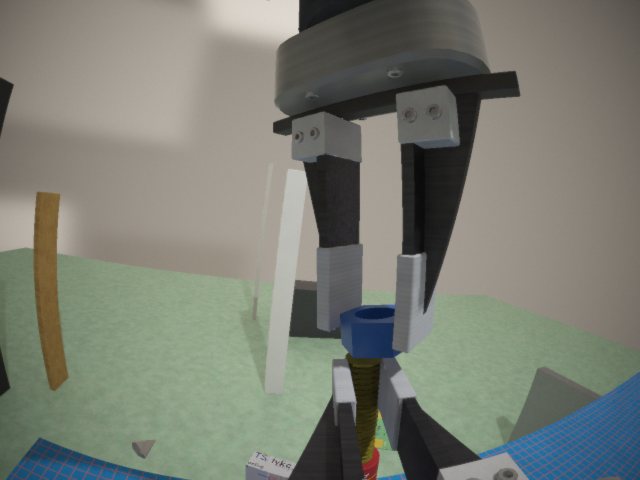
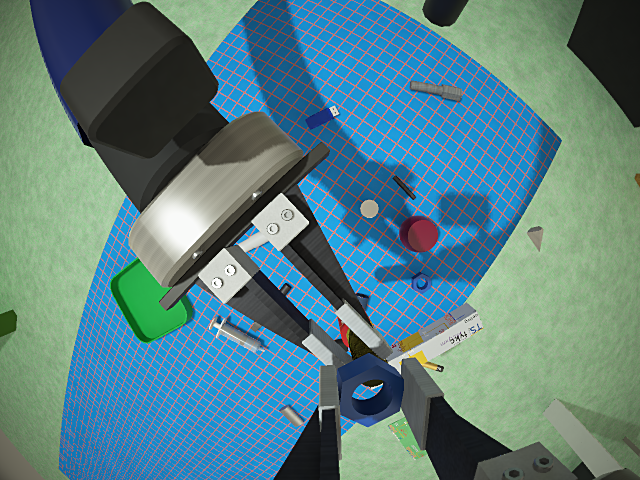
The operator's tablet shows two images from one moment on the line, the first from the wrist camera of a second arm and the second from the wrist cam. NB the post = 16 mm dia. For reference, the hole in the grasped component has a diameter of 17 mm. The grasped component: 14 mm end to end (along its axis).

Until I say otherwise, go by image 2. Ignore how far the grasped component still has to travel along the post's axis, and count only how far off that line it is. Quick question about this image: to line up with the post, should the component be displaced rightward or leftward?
It should be displaced rightward.

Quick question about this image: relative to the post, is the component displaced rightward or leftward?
It's displaced leftward.

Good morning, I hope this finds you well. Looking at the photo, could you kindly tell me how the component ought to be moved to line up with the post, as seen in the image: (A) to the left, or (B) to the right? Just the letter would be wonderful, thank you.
B

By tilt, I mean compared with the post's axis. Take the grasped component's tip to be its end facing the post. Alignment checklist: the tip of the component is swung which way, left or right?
left

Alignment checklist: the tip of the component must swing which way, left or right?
right

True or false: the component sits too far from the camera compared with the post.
True

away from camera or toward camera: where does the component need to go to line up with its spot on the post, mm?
toward camera, 0.9 mm
